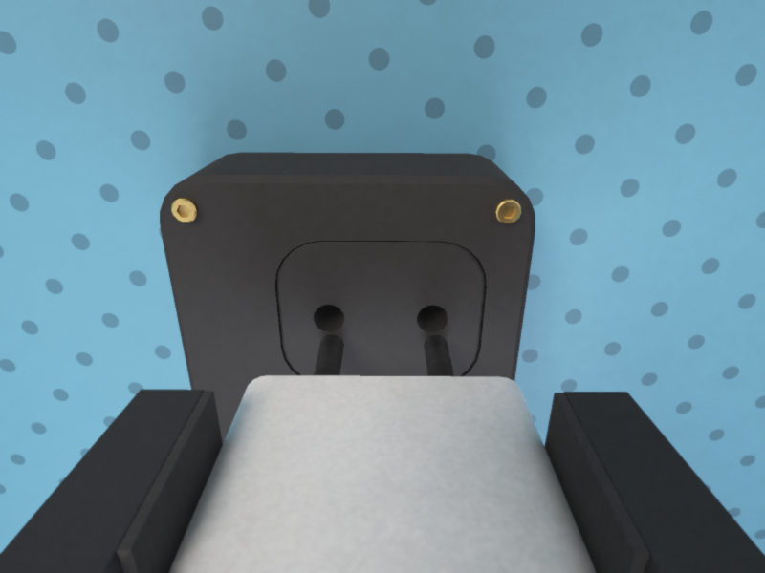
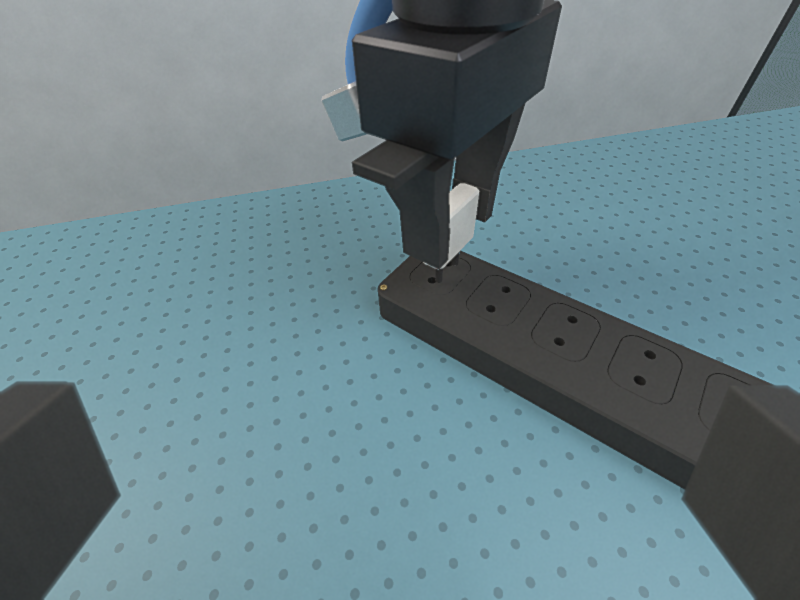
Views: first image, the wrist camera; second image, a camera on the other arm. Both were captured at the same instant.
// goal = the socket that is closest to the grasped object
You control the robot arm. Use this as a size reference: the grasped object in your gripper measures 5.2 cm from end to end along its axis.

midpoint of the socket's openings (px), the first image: (380, 318)
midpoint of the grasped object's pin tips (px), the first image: (383, 343)
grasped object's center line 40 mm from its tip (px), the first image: (383, 530)
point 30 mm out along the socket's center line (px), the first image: (378, 429)
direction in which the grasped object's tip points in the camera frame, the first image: [0.01, -0.42, 0.91]
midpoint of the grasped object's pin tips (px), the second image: (446, 272)
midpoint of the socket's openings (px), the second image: (440, 271)
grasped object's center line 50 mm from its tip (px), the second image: (451, 204)
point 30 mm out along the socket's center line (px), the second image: (442, 234)
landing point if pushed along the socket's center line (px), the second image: (446, 273)
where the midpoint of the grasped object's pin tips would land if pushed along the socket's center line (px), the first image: (383, 339)
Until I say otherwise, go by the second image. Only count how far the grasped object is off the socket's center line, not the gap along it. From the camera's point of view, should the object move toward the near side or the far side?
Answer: Toward the far side.
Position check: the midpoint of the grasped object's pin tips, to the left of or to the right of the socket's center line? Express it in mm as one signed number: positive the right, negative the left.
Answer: 4.1
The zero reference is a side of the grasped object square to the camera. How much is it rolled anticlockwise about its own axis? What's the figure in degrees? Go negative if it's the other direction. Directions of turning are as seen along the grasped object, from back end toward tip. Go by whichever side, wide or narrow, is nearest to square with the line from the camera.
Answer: -29.4
